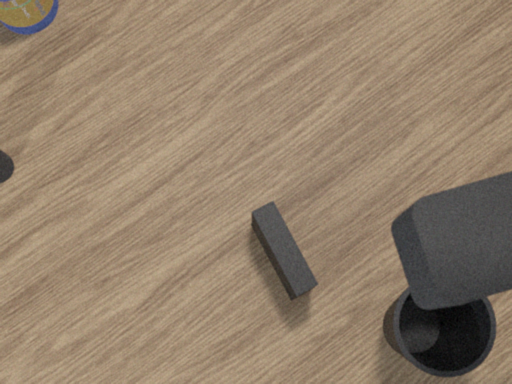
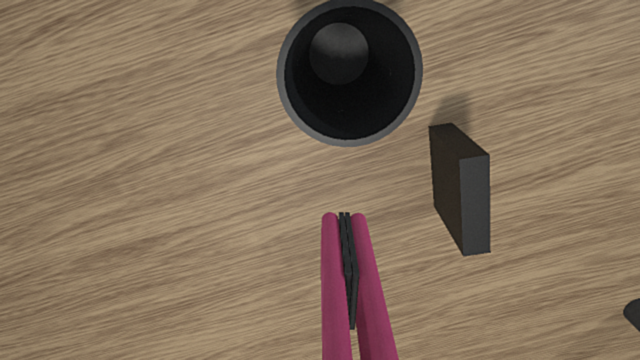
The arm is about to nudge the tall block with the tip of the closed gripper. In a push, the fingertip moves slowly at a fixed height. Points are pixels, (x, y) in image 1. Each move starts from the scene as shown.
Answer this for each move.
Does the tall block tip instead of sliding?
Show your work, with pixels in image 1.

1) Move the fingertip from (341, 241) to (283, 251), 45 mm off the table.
Center of mass: (282, 253)
The push is 45 mm up, and the edge of the base is 10 mm past the center of mass.
Tipping takes table friction over about 0.2, and most tables have more.
Answer: Yes

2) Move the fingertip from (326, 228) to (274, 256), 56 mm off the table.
Center of mass: (282, 253)
The push is 56 mm up, and the edge of the base is 8 mm past the center of mass.
Tipping takes table friction over about 0.1, and most tables have more.
Answer: Yes

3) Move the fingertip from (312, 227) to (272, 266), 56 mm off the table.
Center of mass: (282, 253)
The push is 56 mm up, and the edge of the base is 10 mm past the center of mass.
Tipping takes table friction over about 0.2, and most tables have more.
Answer: Yes
